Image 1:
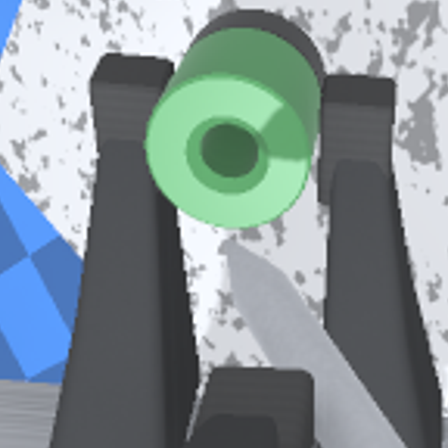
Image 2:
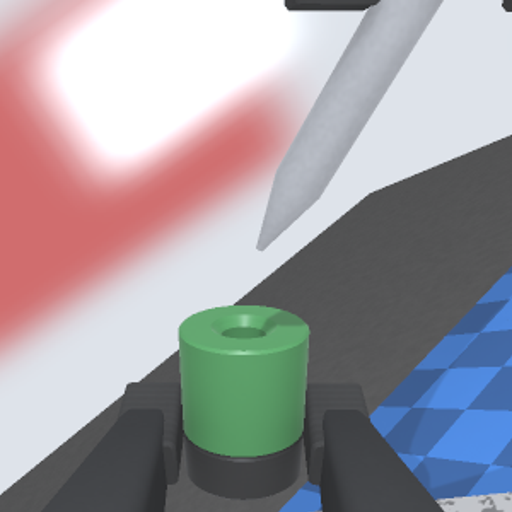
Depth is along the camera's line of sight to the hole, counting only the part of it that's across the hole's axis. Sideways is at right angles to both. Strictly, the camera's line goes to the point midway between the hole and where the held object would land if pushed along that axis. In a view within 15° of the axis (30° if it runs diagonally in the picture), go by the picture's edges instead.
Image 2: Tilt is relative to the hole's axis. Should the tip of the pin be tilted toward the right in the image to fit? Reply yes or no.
yes

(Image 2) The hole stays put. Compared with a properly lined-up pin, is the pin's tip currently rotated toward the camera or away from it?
The tip is rotated 6° away from the camera.

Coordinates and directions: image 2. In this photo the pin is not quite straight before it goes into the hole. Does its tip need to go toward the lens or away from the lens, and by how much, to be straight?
Toward the lens, 6°

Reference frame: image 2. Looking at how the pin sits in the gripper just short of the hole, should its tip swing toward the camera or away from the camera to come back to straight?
Its tip should swing 6° toward the camera.

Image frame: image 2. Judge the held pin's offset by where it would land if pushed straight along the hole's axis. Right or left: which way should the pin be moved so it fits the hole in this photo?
left

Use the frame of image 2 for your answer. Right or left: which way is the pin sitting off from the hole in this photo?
right

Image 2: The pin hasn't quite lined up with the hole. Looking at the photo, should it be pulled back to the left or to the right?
It should be pulled back to the left.

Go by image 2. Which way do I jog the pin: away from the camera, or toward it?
away

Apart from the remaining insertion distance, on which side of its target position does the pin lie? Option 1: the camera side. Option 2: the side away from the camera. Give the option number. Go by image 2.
1

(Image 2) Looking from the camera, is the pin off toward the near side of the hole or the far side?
Near side
